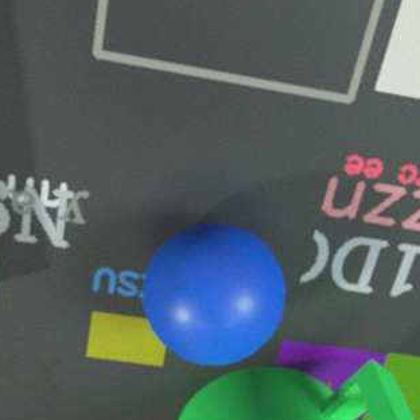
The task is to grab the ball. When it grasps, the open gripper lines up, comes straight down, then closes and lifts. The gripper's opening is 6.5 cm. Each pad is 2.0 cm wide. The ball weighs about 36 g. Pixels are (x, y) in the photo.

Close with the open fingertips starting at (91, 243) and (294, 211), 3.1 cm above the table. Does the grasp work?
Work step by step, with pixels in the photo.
Way in: clear.
The fingers overlap it by 0.8 cm from their tips.
They only catch its edge, so the first finger pushes it aside.
Answer: No
